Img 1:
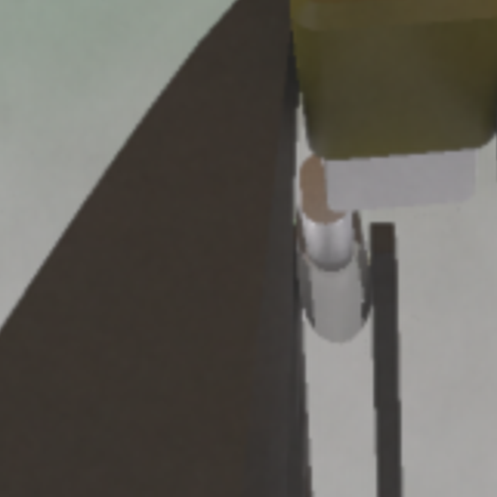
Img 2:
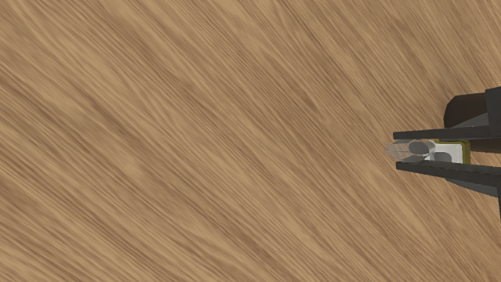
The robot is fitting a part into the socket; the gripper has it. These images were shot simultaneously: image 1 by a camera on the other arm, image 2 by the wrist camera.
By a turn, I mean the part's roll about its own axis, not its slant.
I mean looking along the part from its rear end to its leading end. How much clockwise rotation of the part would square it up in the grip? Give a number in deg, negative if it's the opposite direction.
-3.7
